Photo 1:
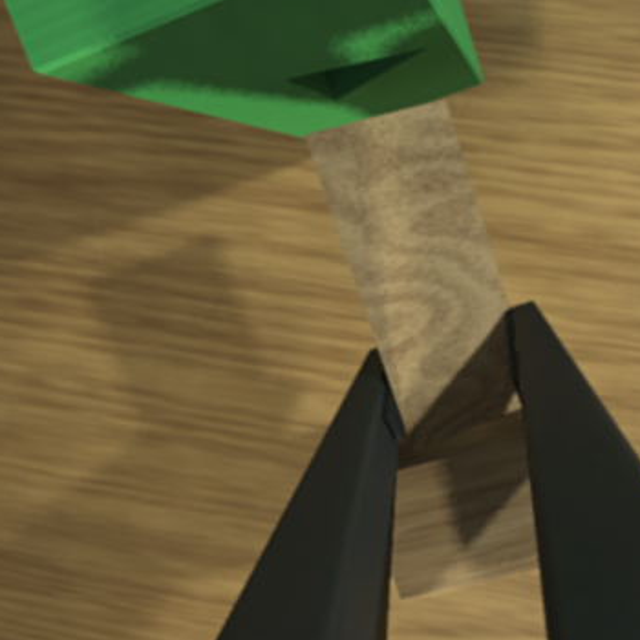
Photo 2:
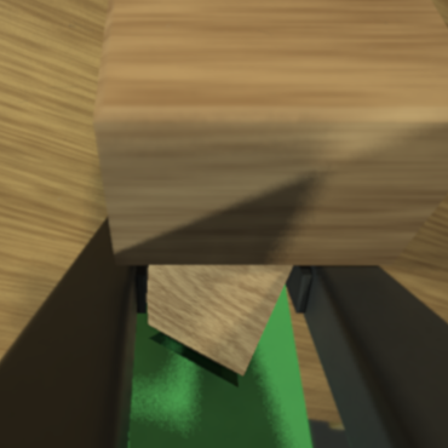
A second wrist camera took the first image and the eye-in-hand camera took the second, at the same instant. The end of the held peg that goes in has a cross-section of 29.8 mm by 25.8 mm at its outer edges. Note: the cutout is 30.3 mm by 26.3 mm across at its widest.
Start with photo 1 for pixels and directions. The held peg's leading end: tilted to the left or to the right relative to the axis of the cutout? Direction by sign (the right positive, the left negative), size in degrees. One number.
0
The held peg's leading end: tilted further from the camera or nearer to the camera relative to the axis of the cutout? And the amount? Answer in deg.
0°
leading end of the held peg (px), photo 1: (366, 127)
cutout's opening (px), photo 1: (350, 77)
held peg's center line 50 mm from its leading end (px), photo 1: (441, 354)
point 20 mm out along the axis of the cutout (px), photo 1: (382, 173)
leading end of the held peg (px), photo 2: (208, 324)
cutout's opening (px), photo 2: (205, 338)
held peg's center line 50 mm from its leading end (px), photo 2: (229, 221)
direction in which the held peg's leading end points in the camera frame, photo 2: [0.00, 0.56, 0.83]
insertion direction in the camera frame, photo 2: [0.00, 0.56, 0.83]
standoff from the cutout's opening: 10.3 mm
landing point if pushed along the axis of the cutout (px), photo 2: (205, 338)
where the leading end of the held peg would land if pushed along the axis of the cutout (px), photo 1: (350, 77)
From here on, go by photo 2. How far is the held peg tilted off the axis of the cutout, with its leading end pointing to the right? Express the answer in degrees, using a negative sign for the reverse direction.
0
